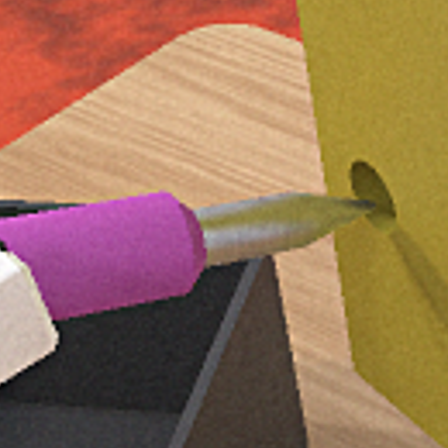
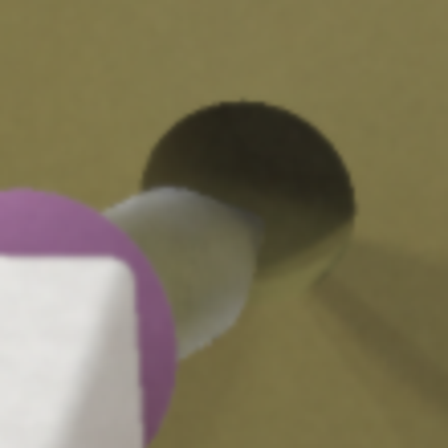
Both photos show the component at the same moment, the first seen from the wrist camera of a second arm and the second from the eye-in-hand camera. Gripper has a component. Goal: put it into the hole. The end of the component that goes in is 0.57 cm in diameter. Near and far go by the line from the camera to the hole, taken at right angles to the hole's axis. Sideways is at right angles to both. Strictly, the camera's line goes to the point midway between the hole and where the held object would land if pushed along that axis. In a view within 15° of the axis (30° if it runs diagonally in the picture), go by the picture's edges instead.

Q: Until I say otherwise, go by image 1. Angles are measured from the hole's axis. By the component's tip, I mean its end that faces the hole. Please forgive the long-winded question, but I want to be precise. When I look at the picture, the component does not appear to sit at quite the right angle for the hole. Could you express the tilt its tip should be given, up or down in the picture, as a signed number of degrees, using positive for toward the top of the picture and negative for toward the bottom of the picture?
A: +13°
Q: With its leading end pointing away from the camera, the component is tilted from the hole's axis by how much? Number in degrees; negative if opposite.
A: 1
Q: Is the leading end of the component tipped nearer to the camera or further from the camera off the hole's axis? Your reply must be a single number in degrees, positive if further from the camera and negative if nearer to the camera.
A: 1
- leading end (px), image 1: (373, 205)
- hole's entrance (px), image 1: (372, 197)
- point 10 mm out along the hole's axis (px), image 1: (291, 236)
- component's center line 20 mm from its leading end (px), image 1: (189, 240)
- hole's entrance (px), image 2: (247, 203)
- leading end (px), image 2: (254, 225)
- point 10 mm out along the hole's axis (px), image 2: (188, 309)
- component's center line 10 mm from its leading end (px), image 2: (157, 277)
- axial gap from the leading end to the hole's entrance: 0 mm
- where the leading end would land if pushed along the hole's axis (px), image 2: (255, 223)
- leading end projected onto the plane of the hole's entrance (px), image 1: (375, 204)
